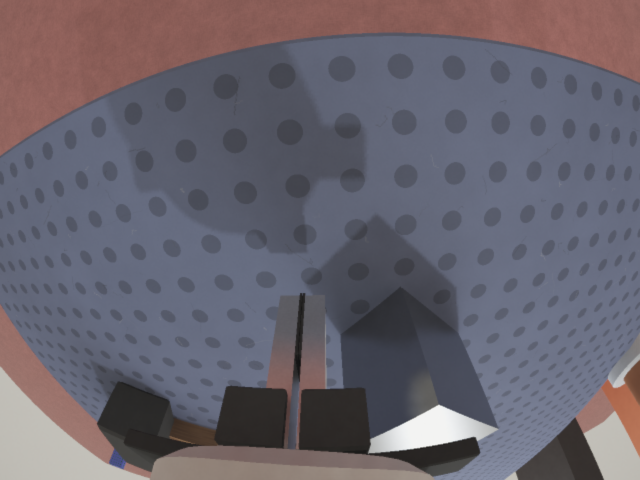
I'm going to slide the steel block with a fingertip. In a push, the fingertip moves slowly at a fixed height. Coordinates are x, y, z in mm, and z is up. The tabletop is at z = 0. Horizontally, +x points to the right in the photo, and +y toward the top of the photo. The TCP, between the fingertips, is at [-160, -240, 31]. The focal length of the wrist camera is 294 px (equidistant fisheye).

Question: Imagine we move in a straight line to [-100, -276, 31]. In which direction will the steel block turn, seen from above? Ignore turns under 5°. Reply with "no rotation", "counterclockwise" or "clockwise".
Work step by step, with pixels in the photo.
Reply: The push goes from [304, 308] to [425, 356].
In the photo, it goes mostly right.
The center of mass is at [415, 382]. Projected to the push's height, it's at [413, 374].
The push's line passes above the center of mass.
Pushing right, above the center of mass, turns it clockwise.
Answer: clockwise
